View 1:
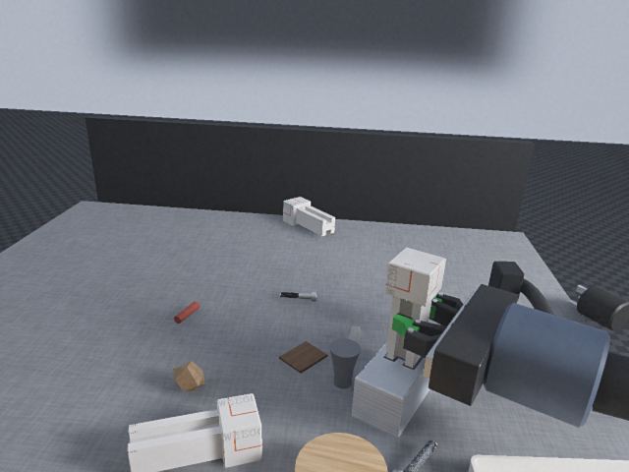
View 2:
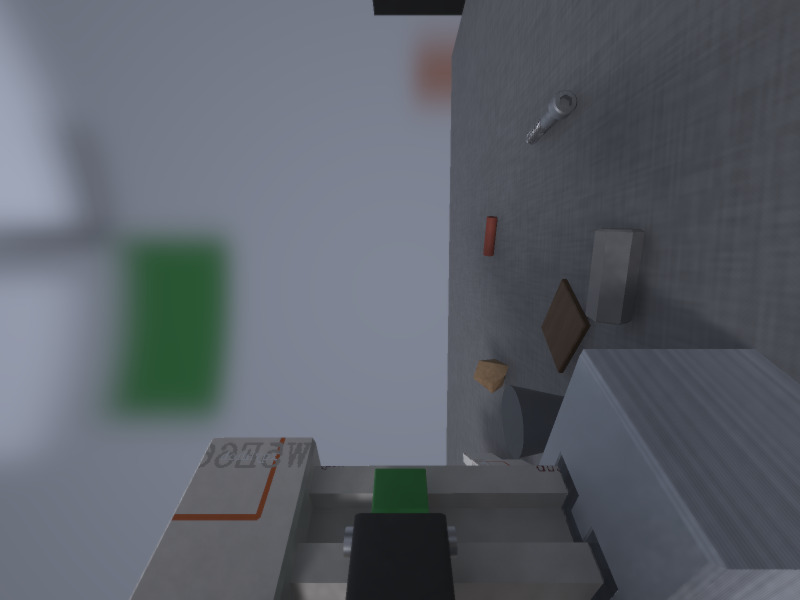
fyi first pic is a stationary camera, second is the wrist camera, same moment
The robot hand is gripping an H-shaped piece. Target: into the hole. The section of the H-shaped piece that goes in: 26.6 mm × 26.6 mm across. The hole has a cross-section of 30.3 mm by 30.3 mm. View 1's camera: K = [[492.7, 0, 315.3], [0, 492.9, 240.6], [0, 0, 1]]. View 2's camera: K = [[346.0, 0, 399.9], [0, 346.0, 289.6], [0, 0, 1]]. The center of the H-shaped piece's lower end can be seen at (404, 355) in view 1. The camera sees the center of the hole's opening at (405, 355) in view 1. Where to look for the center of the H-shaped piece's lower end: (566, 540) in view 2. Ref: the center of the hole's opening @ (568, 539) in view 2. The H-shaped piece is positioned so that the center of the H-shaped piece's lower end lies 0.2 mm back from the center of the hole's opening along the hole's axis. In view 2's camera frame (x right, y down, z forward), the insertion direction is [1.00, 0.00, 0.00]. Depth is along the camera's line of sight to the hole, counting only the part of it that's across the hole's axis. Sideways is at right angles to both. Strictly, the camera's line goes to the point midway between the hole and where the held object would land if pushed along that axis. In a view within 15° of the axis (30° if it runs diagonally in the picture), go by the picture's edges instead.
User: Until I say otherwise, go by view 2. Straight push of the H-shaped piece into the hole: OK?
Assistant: Yes. It's lined up and straight, so slide it straight in.
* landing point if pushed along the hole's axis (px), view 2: (567, 540)
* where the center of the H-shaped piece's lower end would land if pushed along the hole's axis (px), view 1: (404, 355)
